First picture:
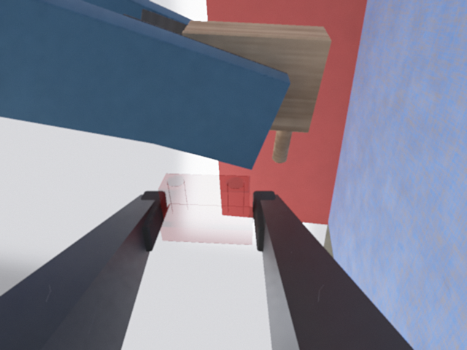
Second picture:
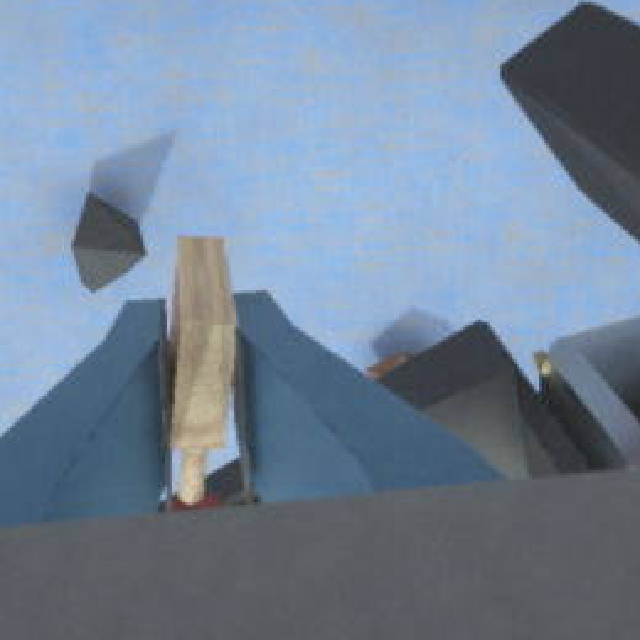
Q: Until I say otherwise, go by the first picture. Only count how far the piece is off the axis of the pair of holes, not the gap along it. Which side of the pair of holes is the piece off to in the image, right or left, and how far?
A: Right, 14 mm
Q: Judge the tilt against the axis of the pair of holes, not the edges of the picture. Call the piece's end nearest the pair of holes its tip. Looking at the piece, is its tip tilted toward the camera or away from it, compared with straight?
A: away
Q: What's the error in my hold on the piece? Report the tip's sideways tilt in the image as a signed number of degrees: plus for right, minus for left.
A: -2°
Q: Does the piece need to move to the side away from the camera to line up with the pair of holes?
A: Yes
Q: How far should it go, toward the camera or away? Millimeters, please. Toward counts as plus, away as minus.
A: -1 mm
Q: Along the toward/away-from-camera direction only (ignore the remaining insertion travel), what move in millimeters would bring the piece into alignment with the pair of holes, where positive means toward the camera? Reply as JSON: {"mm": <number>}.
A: {"mm": -1}
